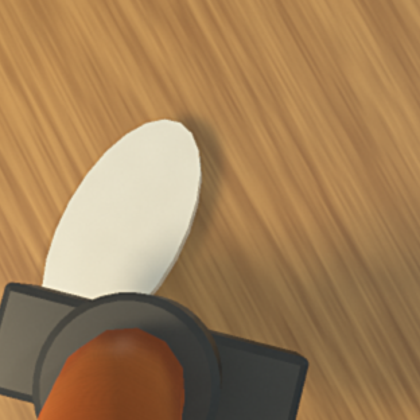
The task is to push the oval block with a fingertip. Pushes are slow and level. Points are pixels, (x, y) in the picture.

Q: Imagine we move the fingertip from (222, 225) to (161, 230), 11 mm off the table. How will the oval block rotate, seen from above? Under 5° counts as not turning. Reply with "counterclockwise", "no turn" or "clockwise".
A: no turn
